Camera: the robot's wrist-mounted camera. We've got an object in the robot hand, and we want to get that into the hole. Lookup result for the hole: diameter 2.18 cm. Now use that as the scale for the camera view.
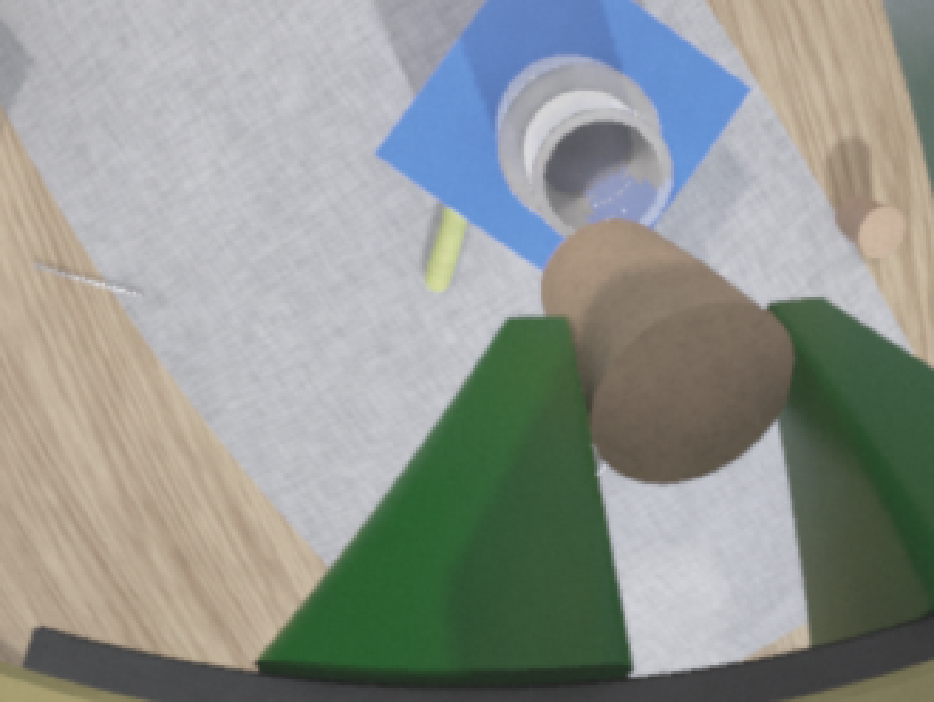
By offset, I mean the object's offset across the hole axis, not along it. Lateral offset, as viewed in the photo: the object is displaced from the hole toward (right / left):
Left

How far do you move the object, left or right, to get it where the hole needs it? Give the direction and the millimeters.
4.8 mm right

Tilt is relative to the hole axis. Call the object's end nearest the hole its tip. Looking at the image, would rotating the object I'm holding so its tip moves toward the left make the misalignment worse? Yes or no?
Yes

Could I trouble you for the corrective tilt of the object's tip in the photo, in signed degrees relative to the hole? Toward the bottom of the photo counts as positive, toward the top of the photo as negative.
+6°

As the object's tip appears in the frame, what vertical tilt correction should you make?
Tip tilted down

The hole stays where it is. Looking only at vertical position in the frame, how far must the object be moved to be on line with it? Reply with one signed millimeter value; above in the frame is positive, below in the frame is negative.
+5.7 mm
